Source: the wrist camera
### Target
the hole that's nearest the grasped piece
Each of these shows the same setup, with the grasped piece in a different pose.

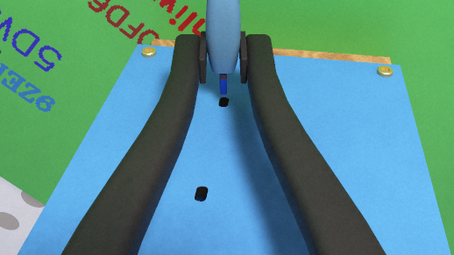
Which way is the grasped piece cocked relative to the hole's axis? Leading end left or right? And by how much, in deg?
0°

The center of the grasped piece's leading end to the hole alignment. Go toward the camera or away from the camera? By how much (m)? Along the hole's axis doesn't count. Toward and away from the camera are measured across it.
0.000 m

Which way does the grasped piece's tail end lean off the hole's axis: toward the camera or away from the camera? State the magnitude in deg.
0°

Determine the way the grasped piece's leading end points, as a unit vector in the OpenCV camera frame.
[0.00, 0.86, 0.51]

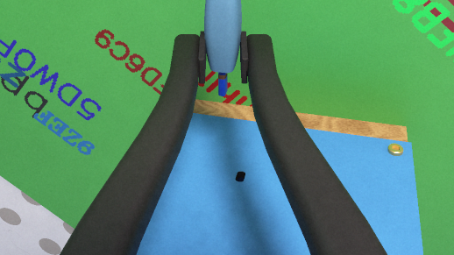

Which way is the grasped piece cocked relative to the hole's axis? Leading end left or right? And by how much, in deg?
2° left

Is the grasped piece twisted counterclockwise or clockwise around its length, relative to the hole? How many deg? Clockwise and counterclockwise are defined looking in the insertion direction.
1° counterclockwise

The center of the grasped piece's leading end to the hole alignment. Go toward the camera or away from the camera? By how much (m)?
0.001 m away

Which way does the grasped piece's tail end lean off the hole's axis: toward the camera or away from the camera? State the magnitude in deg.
5° away

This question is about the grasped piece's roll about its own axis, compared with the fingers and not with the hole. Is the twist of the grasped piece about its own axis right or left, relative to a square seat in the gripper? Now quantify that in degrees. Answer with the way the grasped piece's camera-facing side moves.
13° left

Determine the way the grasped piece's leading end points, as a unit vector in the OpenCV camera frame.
[-0.01, 0.91, 0.42]

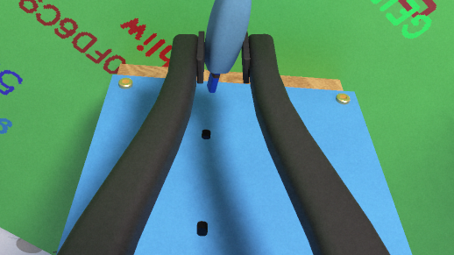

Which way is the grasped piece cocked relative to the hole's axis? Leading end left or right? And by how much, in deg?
7° left

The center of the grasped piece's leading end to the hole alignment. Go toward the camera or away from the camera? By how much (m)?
0.003 m away

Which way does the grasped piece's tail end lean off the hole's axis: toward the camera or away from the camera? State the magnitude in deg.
2° toward

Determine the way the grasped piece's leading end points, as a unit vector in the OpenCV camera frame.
[-0.21, 0.81, 0.55]

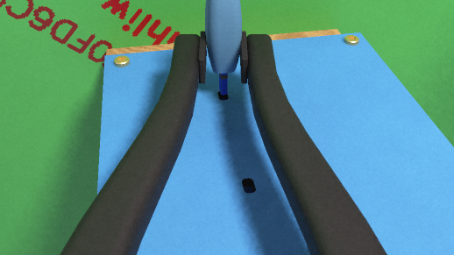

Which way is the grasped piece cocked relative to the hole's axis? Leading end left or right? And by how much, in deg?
0°

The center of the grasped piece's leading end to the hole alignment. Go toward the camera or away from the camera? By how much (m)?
0.000 m

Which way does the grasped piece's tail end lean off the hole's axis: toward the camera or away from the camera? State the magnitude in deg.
0°

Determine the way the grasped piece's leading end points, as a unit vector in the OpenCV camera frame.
[0.00, 0.86, 0.51]

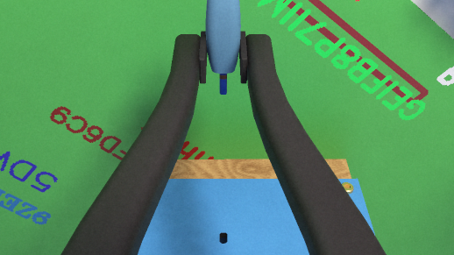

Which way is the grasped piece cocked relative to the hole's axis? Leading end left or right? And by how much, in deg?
0°

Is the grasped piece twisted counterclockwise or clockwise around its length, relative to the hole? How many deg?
0°

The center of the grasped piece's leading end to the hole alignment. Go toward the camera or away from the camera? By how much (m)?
0.000 m

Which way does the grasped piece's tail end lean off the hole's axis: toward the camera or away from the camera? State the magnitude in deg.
0°

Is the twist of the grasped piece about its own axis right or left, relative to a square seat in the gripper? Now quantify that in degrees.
0°

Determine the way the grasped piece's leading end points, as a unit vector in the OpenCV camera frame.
[0.00, 0.86, 0.51]
